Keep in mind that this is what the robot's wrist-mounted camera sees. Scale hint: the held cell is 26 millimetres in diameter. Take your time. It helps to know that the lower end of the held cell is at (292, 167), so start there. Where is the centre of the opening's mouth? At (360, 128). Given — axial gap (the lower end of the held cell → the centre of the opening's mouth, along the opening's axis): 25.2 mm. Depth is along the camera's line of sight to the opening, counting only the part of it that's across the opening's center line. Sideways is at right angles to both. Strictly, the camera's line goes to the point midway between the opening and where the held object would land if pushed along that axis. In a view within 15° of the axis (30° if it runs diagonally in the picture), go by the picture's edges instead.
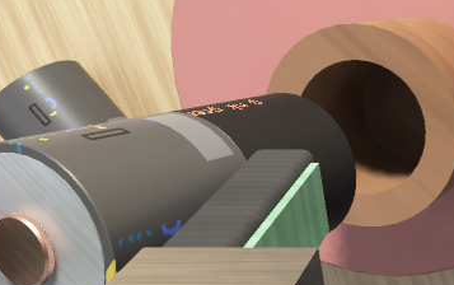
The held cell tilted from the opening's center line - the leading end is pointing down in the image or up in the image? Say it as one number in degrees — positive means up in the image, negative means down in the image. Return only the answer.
-4
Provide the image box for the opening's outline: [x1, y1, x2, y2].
[296, 60, 425, 193]
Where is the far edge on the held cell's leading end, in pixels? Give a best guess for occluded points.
(239, 190)
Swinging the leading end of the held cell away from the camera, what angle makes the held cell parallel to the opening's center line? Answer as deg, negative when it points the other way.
10
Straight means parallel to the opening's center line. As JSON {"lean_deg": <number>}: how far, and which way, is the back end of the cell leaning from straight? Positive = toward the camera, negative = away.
{"lean_deg": -10}
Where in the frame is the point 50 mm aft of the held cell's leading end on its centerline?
(27, 249)
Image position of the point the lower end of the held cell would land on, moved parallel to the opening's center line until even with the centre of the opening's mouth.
(351, 142)
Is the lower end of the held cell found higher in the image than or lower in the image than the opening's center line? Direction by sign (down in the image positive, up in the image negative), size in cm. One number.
0.19
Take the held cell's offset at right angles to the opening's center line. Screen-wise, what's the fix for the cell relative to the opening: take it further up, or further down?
Take it further up on the screen.
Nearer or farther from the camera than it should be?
farther
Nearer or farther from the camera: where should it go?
nearer
